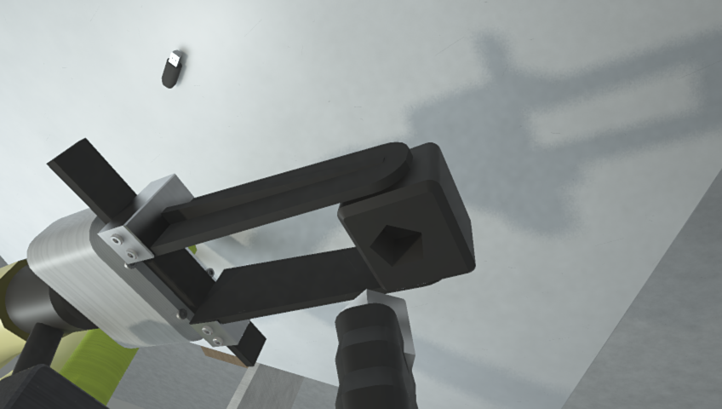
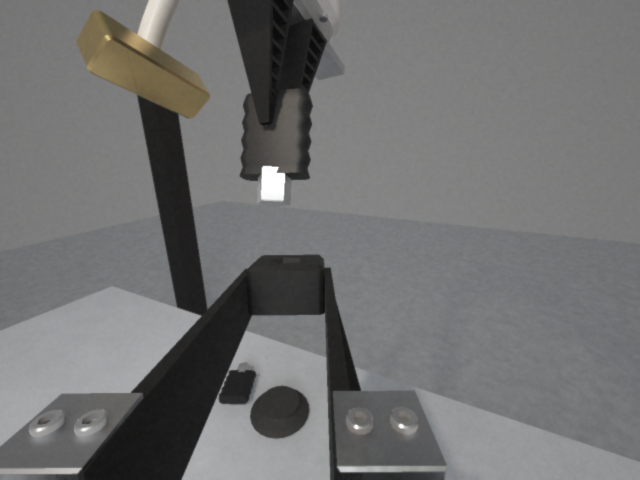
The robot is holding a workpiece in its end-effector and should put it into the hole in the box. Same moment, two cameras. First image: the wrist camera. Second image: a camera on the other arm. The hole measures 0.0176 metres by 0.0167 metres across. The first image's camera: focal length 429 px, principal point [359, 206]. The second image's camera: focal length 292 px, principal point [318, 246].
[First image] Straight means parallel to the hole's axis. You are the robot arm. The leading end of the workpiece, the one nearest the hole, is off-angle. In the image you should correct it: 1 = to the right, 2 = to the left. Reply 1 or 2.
1
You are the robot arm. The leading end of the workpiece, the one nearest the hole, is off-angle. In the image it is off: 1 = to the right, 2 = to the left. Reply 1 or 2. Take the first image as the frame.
2
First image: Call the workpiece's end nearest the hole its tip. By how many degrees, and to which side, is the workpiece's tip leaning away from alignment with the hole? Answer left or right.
11 degrees, left
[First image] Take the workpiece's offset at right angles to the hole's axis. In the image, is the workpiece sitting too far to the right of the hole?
No
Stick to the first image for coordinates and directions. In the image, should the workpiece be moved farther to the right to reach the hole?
Yes
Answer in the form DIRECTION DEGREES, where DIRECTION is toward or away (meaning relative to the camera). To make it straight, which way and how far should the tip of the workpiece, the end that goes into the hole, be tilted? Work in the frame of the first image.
toward 3
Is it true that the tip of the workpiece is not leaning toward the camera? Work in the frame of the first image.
Yes
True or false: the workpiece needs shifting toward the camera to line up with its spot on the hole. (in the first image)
False
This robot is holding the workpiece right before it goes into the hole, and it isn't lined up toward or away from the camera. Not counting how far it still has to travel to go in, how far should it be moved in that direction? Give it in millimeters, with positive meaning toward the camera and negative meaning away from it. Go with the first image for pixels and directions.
-3.4 mm
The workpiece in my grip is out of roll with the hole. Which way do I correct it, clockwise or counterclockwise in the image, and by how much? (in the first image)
Counterclockwise, by 13°.
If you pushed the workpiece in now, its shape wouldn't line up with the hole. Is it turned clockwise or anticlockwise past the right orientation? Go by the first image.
It's turned clockwise past it.
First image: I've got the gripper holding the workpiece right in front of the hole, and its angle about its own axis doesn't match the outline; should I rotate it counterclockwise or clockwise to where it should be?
Rotate it 13° counterclockwise.
